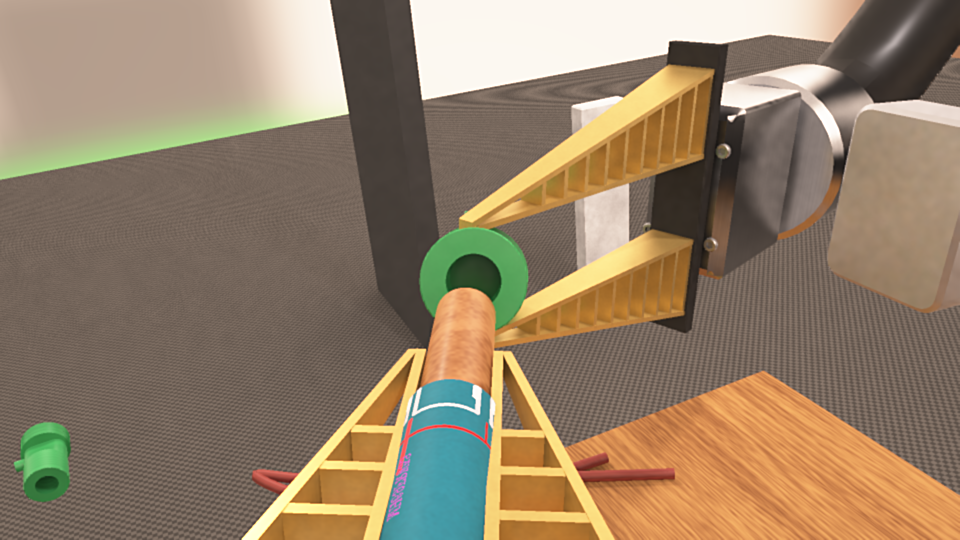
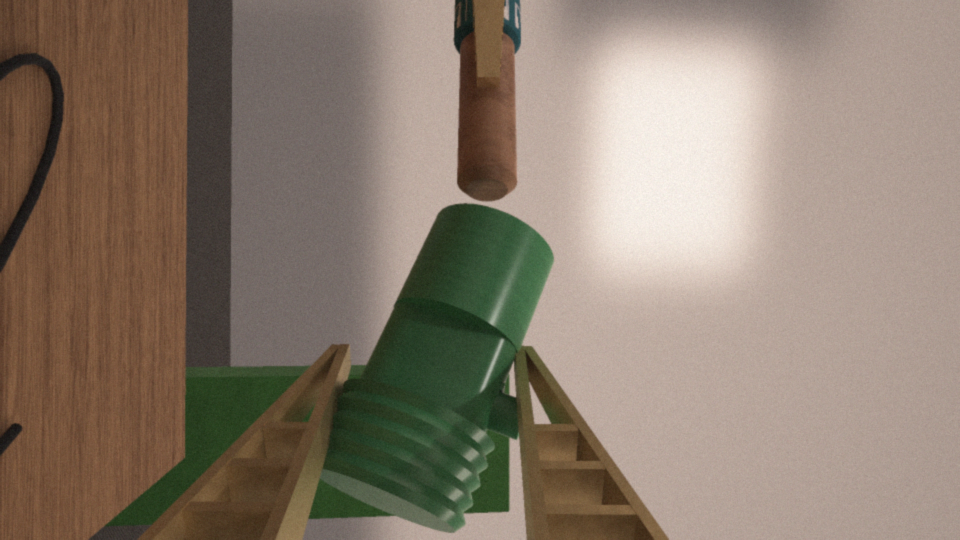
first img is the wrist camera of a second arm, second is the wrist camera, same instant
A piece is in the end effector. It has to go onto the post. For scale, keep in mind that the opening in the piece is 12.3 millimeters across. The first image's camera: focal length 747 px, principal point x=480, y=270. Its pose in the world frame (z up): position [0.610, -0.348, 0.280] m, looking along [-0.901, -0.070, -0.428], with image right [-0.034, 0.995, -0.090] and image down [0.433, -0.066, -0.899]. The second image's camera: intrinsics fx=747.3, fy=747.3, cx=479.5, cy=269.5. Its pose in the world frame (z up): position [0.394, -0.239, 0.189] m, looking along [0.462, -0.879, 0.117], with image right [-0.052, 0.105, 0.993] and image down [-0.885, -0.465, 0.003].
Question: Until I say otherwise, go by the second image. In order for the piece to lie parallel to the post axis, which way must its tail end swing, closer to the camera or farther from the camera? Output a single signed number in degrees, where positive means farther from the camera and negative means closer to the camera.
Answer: -1
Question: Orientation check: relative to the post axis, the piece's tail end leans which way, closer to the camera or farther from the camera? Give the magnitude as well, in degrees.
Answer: 1° farther
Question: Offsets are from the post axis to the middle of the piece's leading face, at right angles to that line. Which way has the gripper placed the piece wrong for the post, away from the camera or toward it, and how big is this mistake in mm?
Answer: Toward the camera, 0.8 mm.
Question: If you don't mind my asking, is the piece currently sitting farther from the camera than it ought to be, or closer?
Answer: closer
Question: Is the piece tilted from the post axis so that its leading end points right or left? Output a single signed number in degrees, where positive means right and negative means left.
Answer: 21
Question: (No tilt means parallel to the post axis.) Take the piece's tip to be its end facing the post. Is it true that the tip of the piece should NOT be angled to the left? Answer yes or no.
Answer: no
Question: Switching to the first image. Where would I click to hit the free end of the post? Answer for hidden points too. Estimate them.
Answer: x=466, y=310
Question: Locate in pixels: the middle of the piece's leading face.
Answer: x=473, y=281
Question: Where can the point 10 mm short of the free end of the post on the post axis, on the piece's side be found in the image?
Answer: x=469, y=291
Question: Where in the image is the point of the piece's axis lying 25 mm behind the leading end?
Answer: x=475, y=277
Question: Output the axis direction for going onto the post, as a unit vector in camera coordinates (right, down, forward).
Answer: [-0.04, 0.38, -0.92]
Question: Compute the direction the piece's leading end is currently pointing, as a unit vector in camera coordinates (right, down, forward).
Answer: [-0.01, 0.03, -1.00]
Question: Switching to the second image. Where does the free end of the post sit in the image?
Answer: x=487, y=190
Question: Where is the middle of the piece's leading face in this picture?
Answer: x=494, y=240
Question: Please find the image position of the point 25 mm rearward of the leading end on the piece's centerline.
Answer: x=444, y=357
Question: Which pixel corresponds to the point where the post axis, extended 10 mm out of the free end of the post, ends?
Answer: x=487, y=233
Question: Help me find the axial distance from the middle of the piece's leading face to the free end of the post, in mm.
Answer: 12.0
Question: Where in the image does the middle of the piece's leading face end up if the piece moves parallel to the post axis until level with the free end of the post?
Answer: x=494, y=187
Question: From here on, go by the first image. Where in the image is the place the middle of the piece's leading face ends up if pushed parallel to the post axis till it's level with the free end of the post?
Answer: x=470, y=304
